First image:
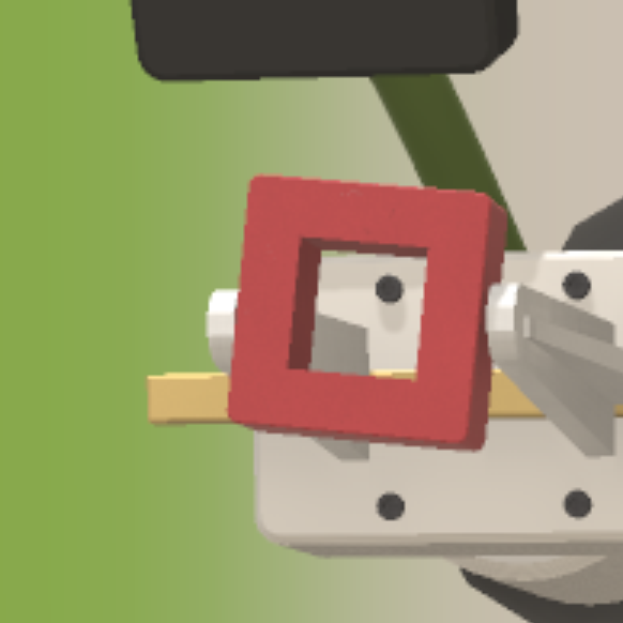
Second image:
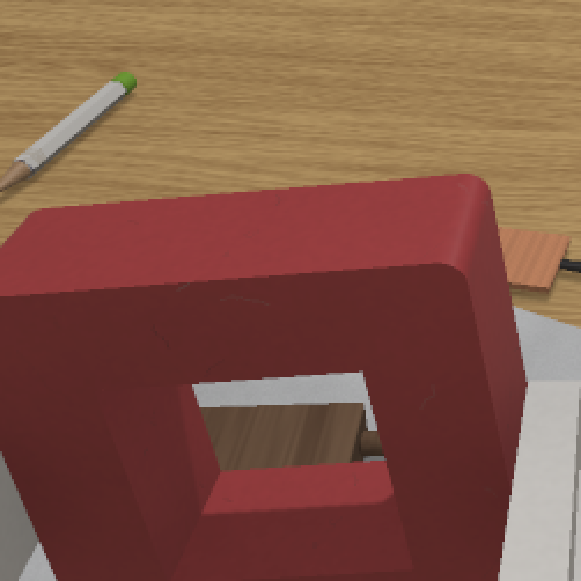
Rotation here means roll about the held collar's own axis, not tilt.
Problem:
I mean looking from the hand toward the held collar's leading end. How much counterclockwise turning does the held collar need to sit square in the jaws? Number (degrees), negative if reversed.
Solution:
-6
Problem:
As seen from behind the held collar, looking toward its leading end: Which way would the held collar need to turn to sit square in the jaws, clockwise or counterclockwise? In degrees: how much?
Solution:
clockwise, 6°
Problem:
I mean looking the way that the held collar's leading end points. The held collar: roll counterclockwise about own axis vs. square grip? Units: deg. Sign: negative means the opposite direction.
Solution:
+6
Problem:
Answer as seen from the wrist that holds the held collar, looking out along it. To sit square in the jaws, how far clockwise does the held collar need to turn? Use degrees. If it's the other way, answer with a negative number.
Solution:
+6
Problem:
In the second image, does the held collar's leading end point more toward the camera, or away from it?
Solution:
away
